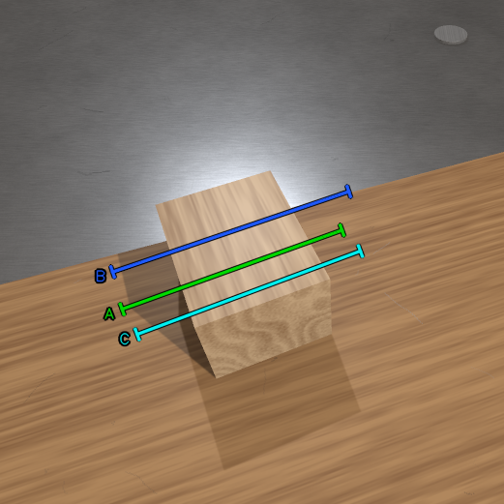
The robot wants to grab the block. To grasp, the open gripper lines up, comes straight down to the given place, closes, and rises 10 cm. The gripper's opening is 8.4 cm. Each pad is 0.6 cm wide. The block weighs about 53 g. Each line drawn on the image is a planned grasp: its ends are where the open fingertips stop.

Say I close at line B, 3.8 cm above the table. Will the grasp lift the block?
No
